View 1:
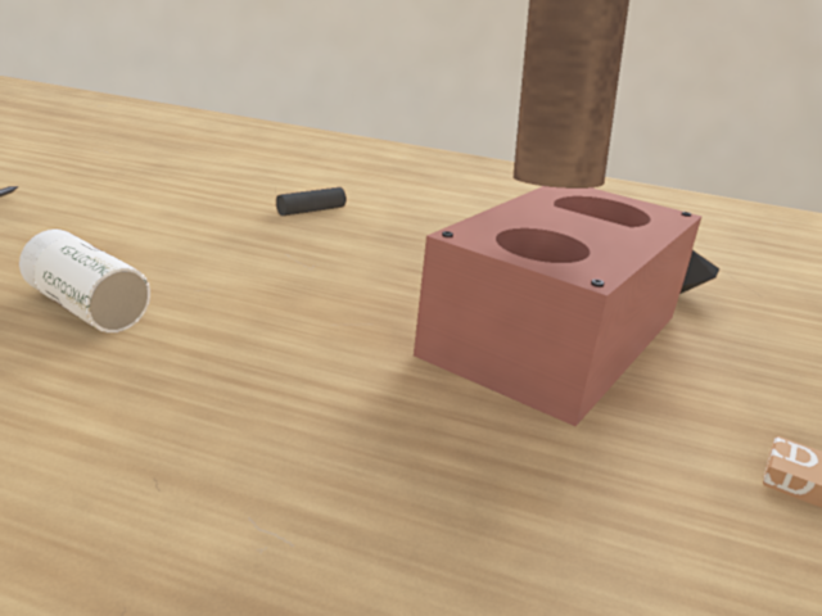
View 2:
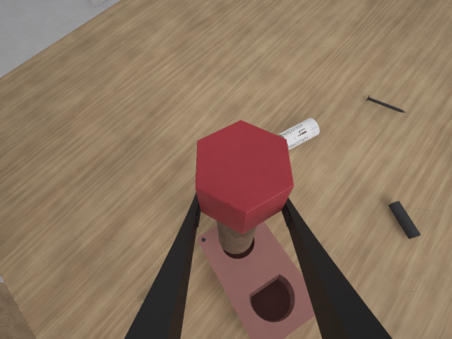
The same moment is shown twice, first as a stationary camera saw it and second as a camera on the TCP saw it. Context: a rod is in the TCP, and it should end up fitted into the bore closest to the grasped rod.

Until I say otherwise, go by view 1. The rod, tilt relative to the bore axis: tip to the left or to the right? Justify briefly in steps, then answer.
Tip at x=558, y=179
50 mm back along its center line: x=575, y=24
If it were straight, that would be at x=587, y=25
The difference has a component of 11.9 px to the left
At about 3.2 px/mm, that's 11.9 / 3.2 = 3.7 mm
Its back end leans asin(3.7 / 50) = 4° that way, so its tip points to the right
So: Right
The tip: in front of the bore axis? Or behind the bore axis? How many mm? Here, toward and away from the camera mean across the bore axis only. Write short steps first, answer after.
View 1: tip at x=558, y=179, bore at x=542, y=244
View 2: tip at x=235, y=236, bore at x=237, y=241
Let g be the gap along the axis, d the offset away from view 1's camera, and s the offset to the right in view 1
s ≈ 1.1 mm
In view 1 it looks 22.8 mm out along the axis: 0.94 g + 0.34 d = 22.8
In view 2 it looks 4.5 mm out along the axis: 0.24 g - 0.8 d - 0.55 s = 4.5
Solving: g = 24.0 mm, d = 0.8 mm
So: Behind, 0.8 mm
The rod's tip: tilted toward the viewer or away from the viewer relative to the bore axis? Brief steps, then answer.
If it were straight, the rod would be seen about 76° from end-on
It's seen about 81° from end-on
Its back end leans 81 - 76 = 5° away from the viewer, so its tip points toward the viewer
So: Toward
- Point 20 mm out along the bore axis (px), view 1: x=552, y=191
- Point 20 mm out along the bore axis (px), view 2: x=235, y=236
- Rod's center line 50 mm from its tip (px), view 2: x=237, y=219
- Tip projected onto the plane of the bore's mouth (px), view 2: x=237, y=242
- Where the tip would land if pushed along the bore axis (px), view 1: x=545, y=244
